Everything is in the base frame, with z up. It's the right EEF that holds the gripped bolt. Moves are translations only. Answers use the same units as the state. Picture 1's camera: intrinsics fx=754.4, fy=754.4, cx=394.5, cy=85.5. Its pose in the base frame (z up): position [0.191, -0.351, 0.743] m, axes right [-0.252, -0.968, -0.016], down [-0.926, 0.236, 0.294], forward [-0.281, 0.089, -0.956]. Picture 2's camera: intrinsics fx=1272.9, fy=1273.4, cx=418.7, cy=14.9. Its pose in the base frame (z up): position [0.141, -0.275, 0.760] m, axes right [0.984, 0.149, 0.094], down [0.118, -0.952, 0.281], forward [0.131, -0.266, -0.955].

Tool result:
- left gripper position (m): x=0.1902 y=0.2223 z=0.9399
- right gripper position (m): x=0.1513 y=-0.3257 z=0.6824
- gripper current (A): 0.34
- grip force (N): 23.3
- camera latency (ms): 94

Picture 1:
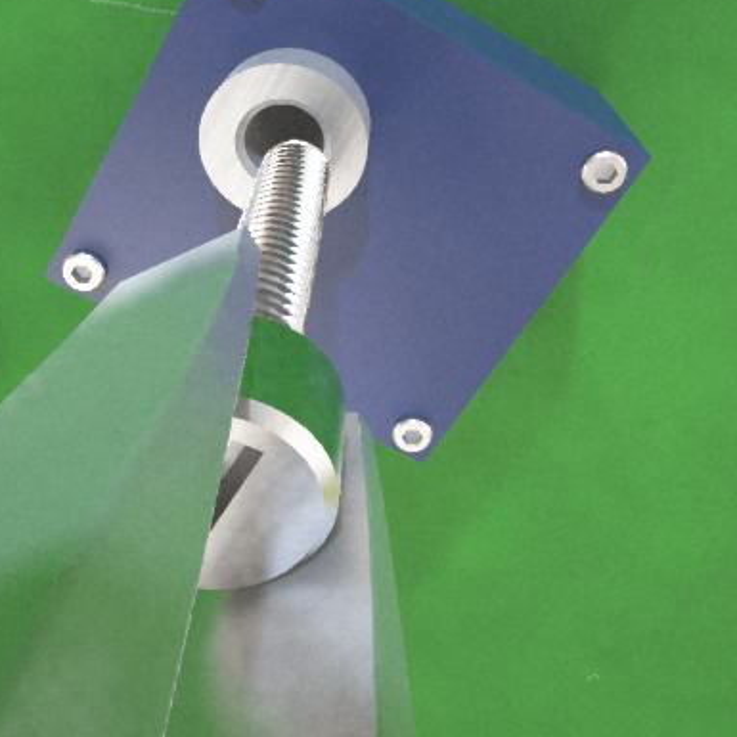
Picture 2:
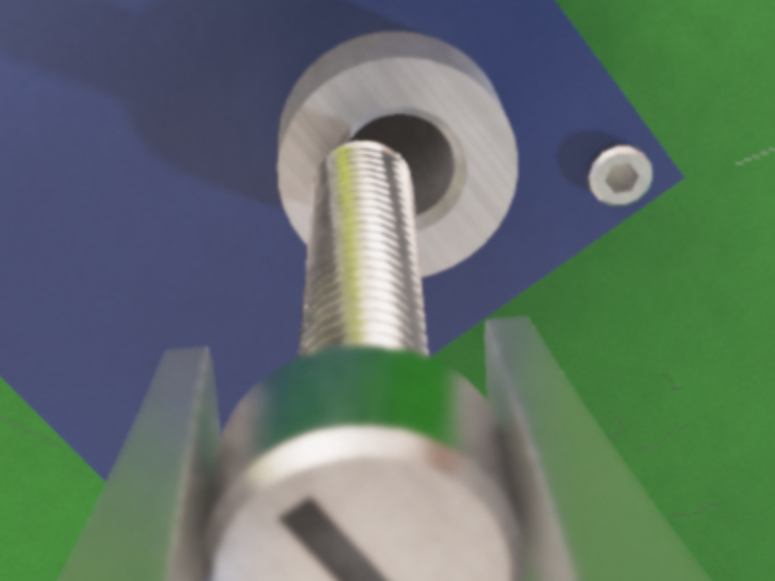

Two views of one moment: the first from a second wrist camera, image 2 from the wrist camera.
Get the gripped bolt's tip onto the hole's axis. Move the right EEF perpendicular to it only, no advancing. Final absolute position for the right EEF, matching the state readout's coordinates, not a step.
x=0.1549 y=-0.3246 z=0.6824
